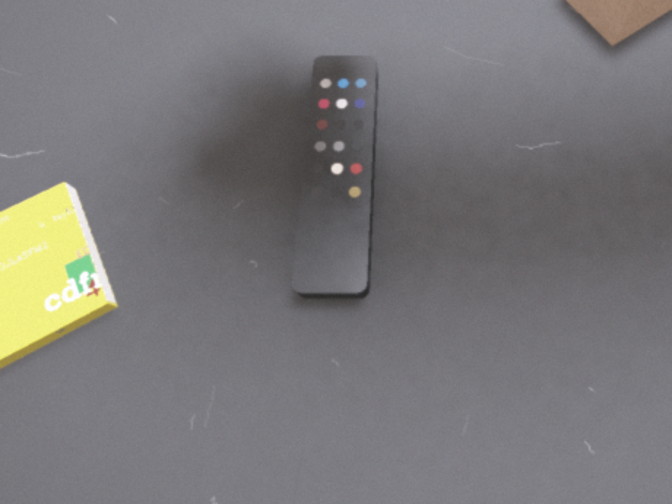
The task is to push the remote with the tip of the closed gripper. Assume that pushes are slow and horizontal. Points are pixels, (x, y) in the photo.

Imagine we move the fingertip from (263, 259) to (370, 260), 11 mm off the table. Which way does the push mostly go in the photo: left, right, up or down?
right

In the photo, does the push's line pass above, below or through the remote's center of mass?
Below it

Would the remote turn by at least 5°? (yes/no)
yes
